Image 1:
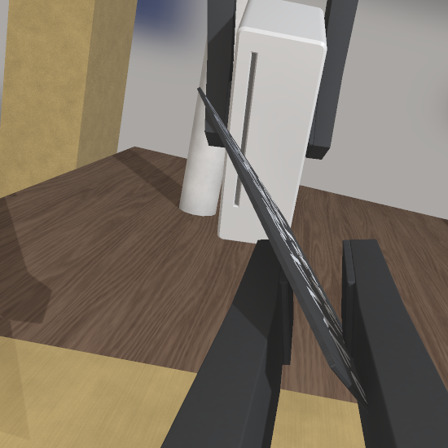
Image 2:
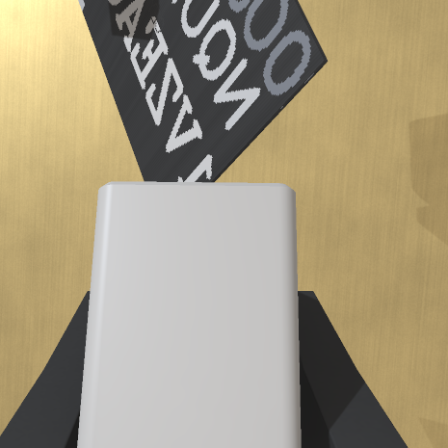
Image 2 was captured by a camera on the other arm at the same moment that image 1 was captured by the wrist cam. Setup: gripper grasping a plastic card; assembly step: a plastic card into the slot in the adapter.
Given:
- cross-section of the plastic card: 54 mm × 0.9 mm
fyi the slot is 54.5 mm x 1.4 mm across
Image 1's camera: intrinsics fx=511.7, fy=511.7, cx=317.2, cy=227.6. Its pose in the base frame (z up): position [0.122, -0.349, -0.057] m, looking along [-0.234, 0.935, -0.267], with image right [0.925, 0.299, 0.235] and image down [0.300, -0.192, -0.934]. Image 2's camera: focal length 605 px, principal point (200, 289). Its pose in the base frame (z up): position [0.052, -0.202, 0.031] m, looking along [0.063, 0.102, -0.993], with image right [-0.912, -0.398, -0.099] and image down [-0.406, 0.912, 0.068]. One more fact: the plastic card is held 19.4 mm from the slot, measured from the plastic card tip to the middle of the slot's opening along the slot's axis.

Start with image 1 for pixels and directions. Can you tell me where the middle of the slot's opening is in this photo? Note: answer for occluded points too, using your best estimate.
(244, 137)

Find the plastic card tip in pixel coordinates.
(247, 162)

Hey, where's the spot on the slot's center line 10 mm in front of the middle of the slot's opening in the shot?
(240, 152)

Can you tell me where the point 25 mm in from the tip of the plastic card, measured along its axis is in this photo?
(274, 214)

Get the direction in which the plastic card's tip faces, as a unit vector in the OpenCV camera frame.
[-0.37, -0.62, 0.69]

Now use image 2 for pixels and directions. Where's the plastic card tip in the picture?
(231, 163)

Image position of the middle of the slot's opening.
(243, 266)

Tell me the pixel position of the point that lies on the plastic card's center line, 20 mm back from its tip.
(195, 77)

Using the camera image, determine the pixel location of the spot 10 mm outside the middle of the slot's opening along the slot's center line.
(243, 215)

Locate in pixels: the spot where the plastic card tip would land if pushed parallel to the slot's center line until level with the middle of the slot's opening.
(230, 261)

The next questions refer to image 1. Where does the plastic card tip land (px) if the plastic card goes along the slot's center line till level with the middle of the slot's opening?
(252, 131)

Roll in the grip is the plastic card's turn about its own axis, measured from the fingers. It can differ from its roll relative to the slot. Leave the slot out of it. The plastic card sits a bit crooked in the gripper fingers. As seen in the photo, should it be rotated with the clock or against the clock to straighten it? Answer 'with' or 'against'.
with

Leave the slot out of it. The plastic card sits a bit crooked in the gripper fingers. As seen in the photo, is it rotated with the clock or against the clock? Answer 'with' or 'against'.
against

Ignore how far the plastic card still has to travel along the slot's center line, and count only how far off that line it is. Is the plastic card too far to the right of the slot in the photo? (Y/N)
Y

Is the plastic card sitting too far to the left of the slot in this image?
No

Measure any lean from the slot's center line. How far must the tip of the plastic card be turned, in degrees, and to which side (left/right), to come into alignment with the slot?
21 degrees, right

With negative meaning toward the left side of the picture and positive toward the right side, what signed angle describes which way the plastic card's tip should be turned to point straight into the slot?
+21°

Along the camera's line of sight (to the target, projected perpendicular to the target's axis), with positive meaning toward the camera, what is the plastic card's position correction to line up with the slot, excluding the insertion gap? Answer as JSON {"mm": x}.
{"mm": -2.8}

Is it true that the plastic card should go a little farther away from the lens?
Yes

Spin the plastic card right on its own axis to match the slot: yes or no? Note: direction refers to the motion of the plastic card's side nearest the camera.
yes

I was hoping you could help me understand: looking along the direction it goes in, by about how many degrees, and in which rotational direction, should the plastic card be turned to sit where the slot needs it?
34° clockwise
